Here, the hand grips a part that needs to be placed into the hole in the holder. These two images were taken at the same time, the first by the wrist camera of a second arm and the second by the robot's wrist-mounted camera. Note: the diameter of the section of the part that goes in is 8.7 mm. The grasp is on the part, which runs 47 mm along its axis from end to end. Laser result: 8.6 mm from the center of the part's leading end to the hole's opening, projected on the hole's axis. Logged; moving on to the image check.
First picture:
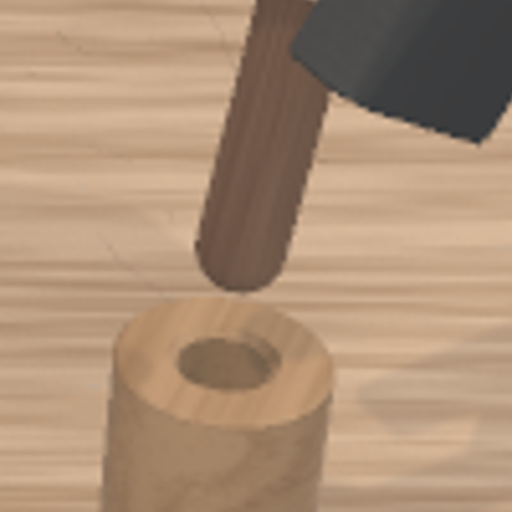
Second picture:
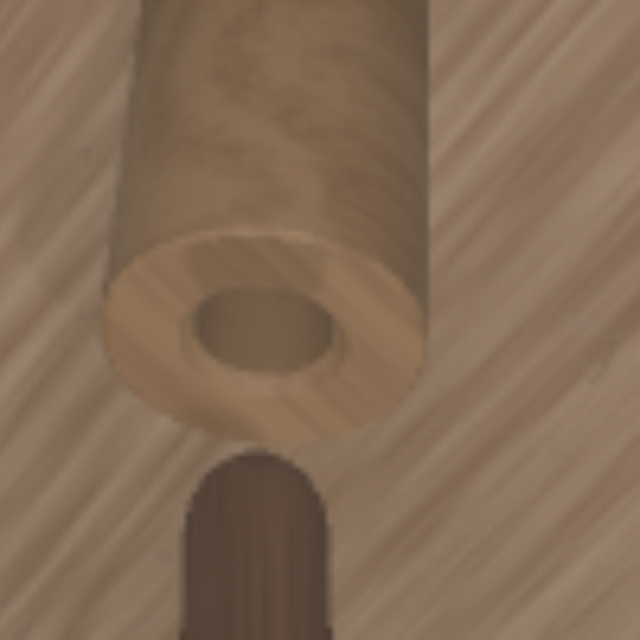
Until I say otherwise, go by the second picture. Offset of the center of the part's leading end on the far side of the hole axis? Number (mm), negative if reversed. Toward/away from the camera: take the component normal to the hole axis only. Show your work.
The second picture: leading end at (256, 471), hole at (262, 343)
The first picture: leading end at (231, 284), hole at (224, 357)
Let g be the gap along the axis, d the offset away from the second picture's camera, and s the offset to the right in the second picture
s ≈ 0.1 mm
In the second picture it looks 7.1 mm out along the axis: 0.81 g + 0.58 d = 7.1
In the first picture it looks 6.9 mm out along the axis: 0.82 g - 0.34 d - 0.45 s = 6.9
Solving: g = 8.6 mm, d = 0.3 mm
Answer: 0.3
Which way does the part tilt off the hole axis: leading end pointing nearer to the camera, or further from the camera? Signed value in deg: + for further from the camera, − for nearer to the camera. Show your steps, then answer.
If it were straight, the part would be seen about 57° from end-on
It's seen about 51° from end-on
Its tail end leans 57 - 51 = 6° nearer to the camera, so its leading end points further from the camera
Answer: 6
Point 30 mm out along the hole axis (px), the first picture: (253, 88)
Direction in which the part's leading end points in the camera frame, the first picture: [-0.16, 0.88, 0.46]
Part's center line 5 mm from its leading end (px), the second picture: (256, 544)
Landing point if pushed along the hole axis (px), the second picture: (264, 344)
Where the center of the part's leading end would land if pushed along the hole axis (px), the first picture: (223, 358)
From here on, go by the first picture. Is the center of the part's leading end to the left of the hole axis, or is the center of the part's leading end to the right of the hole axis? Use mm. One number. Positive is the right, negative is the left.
-0.1
